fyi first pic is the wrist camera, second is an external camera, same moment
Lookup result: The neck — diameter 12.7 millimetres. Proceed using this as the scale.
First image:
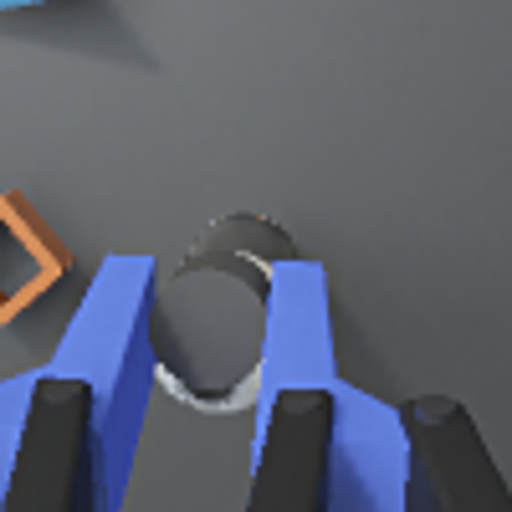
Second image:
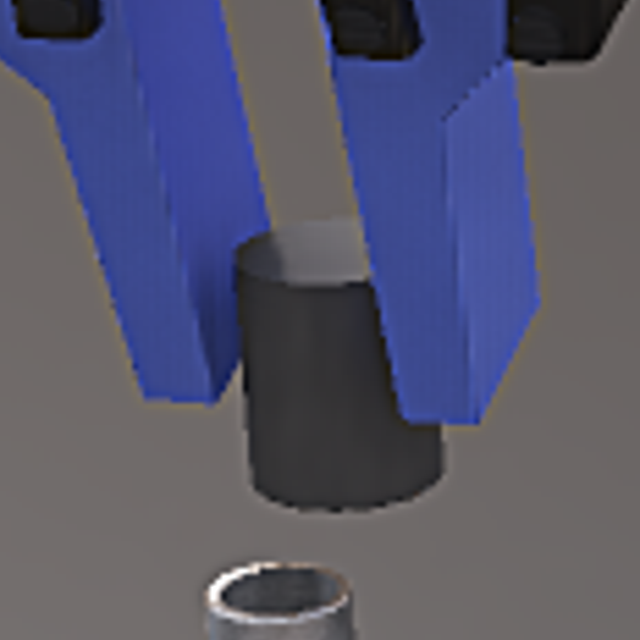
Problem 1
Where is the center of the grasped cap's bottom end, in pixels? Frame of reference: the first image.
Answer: [221, 303]
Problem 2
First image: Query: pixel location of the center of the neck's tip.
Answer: [209, 370]
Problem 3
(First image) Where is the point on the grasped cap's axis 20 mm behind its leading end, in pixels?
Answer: [209, 329]
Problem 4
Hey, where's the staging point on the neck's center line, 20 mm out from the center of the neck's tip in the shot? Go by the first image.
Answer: [198, 405]
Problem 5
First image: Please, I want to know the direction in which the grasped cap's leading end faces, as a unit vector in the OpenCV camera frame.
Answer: [-0.04, -0.11, 0.99]
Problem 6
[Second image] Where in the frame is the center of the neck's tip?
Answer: [278, 590]
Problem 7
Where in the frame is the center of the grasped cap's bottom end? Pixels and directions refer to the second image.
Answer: [347, 477]
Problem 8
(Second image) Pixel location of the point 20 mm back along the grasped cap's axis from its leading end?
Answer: [332, 257]
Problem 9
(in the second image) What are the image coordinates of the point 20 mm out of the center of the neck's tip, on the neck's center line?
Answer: [261, 372]
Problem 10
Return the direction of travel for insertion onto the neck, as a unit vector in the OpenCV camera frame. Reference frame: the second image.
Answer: [0.04, 0.86, 0.50]
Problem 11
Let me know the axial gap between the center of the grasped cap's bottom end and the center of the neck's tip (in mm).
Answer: 5.8 mm
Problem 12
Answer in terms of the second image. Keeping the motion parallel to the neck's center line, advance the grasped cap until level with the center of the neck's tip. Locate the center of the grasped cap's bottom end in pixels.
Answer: [352, 538]
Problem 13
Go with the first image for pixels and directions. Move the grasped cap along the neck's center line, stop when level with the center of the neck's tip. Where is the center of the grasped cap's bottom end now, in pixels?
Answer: [223, 296]
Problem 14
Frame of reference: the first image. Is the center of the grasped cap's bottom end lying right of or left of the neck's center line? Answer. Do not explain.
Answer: Right
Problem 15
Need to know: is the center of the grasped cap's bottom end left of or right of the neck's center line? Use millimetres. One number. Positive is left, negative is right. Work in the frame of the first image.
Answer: -2.6
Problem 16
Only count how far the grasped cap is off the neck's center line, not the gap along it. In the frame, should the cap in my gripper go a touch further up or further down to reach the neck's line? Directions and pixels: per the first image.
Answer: down
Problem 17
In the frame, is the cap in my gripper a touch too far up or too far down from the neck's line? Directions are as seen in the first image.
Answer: up
